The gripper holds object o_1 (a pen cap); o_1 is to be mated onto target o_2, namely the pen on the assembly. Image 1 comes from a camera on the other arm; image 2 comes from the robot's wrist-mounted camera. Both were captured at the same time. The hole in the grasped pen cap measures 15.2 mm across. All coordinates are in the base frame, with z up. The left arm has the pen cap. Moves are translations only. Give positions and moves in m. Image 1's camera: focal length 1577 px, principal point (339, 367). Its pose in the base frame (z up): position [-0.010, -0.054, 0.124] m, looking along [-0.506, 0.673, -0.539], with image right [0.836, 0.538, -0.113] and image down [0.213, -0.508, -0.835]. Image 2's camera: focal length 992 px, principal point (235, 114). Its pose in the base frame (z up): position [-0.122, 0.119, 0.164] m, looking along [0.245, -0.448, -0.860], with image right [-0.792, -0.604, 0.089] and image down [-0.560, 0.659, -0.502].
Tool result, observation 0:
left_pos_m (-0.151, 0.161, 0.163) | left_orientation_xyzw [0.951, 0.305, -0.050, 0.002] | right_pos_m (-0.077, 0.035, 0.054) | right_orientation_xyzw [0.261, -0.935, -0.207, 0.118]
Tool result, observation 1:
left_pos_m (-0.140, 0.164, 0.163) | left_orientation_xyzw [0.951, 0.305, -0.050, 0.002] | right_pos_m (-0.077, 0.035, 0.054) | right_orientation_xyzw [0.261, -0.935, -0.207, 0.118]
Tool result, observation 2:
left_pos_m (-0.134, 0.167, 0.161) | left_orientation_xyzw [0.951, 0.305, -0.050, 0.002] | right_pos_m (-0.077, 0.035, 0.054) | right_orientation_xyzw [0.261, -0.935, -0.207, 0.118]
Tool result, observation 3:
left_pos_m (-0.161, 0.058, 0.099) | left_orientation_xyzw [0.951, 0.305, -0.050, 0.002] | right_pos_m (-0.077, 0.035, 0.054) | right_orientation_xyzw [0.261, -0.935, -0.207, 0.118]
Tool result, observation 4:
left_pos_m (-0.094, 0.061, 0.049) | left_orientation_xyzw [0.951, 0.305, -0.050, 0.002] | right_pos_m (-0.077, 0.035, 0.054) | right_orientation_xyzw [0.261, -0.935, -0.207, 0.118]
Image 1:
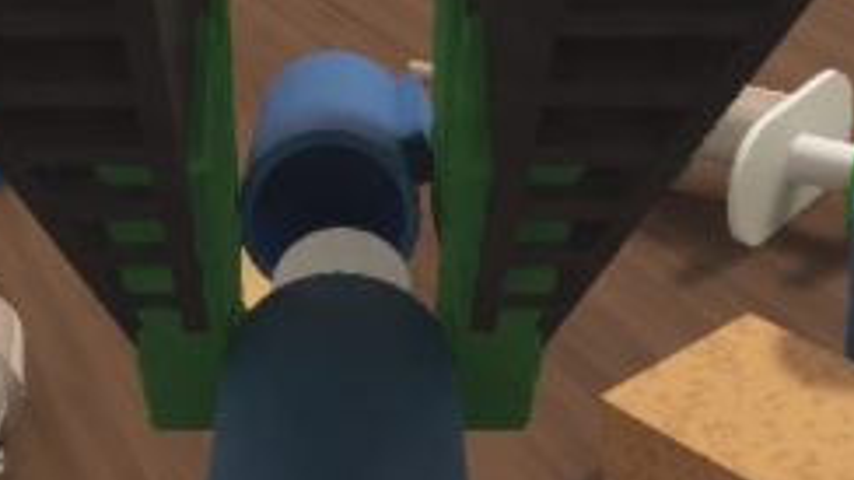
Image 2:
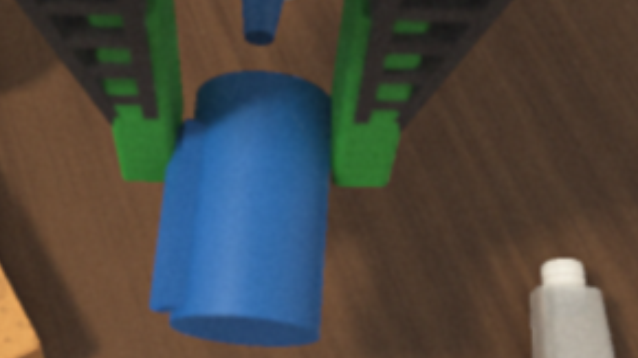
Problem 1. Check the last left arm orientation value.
[0.951, 0.305, -0.050, 0.002]

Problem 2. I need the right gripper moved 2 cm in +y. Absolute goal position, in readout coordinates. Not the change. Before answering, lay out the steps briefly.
Now at (-0.077, 0.035, 0.054)
Move by (0.000, 0.020, 0.000)
x: -0.077 + 0.000 = -0.077
y: 0.035 + 0.020 = 0.055
z: 0.054 + 0.000 = 0.054
=> (-0.077, 0.055, 0.054)

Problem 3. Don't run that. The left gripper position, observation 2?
(-0.134, 0.167, 0.161)

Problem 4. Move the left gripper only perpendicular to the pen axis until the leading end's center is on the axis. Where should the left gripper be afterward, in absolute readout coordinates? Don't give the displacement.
(-0.093, 0.062, 0.050)
